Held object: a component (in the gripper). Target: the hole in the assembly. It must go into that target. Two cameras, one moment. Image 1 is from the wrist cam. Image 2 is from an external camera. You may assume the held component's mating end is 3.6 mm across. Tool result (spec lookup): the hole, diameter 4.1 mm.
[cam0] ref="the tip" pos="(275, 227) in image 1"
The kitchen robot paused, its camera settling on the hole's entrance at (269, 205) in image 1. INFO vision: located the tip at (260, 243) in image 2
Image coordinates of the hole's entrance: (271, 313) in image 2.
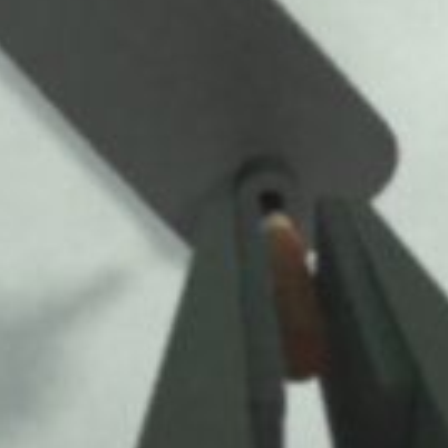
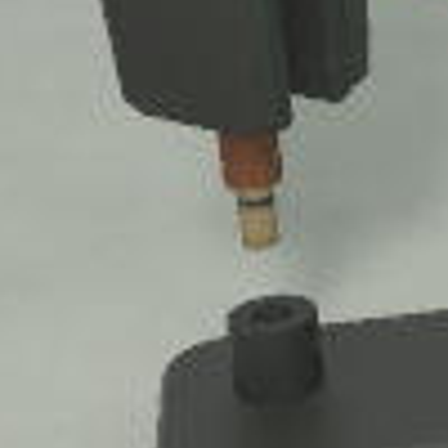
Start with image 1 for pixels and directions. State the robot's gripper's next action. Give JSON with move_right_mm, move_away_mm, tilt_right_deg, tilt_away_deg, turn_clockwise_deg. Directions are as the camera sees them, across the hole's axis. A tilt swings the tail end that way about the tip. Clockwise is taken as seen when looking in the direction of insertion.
{"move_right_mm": -0.2, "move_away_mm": -0.1, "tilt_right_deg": 0, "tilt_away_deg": 0, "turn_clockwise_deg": 0}
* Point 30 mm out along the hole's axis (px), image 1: (288, 310)
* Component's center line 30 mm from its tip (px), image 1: (297, 349)
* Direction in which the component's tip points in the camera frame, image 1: [-0.01, -0.11, 0.99]
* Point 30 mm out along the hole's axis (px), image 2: (237, 29)
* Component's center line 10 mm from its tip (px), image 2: (249, 149)
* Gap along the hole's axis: 7.7 mm
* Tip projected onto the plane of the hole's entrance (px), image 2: (269, 314)
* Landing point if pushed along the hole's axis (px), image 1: (271, 206)
